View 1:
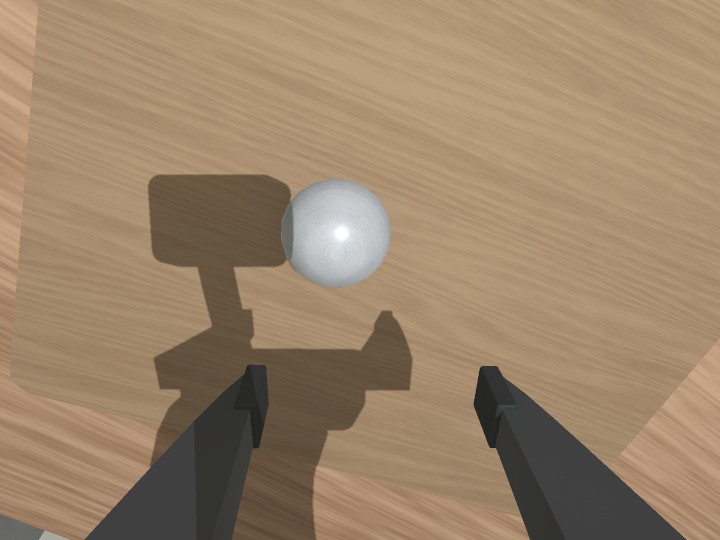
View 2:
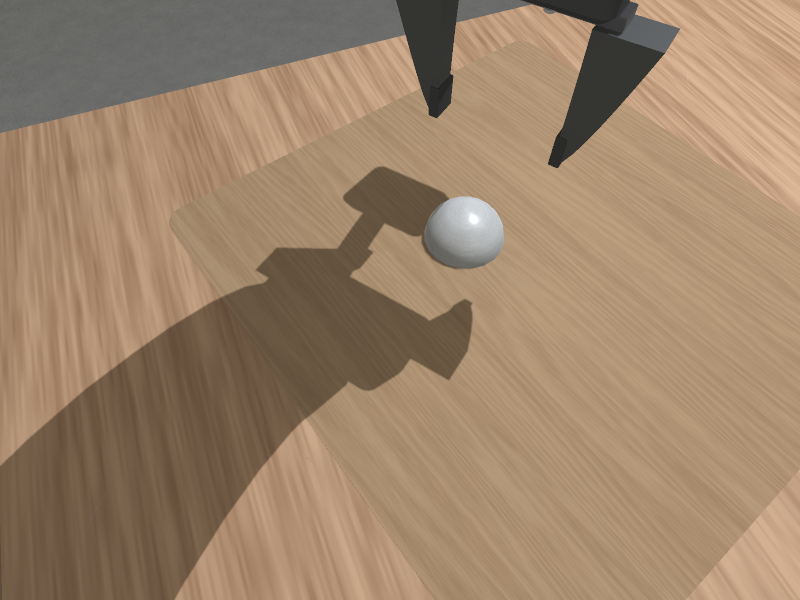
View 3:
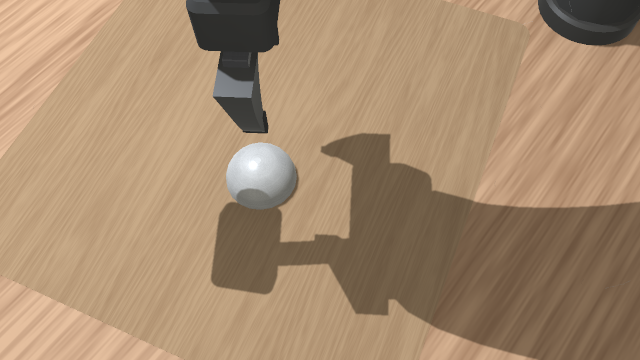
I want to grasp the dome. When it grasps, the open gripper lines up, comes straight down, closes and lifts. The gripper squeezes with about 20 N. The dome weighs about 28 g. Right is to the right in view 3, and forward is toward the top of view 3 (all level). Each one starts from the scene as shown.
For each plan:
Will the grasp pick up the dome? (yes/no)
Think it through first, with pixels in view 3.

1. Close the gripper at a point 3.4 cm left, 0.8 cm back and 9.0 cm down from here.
Open fingertips: (225, 199) and (236, 127)
Their height above the table: 1.7 cm
Way in: clear.
The fingers overlap it by 0.6 cm from their tips.
They meet a corner or a slope.
That's too steep for friction to hold.
Answer: no

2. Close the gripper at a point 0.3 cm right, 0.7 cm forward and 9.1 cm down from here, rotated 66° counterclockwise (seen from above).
Open fingertips: (244, 130) and (314, 162)
Their height above the table: 1.6 cm
Way in: clear.
The fingers overlap it by 0.6 cm from their tips.
They meet a corner or a slope.
That's too steep for friction to hold.
Answer: no
